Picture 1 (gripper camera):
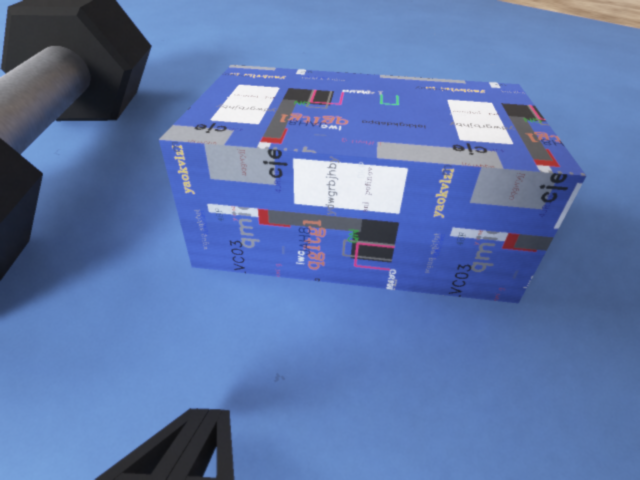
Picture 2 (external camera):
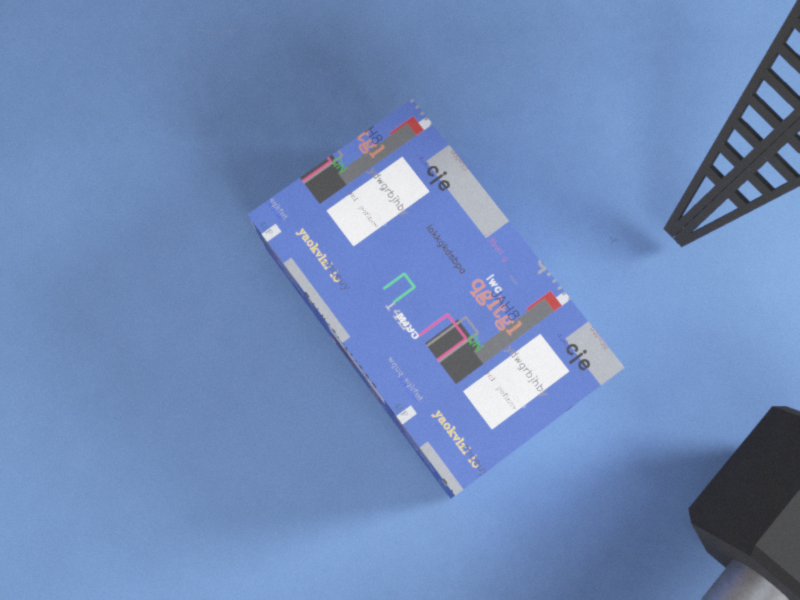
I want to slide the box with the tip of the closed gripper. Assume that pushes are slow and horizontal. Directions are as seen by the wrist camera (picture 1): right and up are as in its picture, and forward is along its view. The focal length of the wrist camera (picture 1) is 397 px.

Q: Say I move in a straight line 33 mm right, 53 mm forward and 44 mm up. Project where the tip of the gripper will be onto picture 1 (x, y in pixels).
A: (340, 234)

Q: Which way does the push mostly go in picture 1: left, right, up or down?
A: up

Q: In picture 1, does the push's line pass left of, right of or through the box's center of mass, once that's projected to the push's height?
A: Through it

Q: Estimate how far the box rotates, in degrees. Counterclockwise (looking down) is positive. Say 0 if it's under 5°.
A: 0
